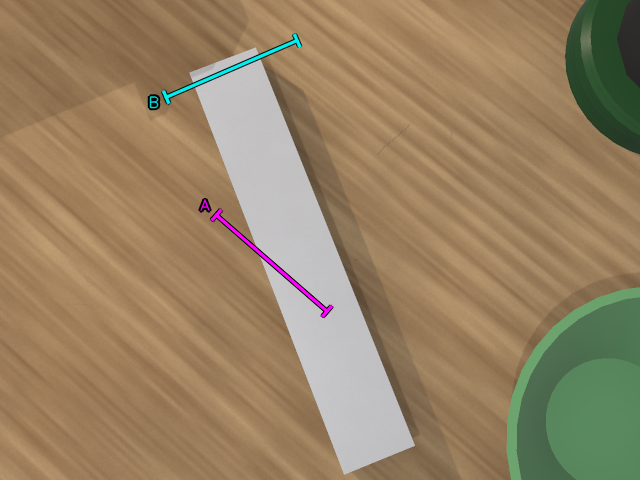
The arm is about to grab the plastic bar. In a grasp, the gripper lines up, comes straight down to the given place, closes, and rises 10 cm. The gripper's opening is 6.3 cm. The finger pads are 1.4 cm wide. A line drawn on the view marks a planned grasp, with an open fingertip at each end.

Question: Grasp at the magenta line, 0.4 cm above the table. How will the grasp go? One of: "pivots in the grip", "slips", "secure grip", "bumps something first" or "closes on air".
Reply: bumps something first
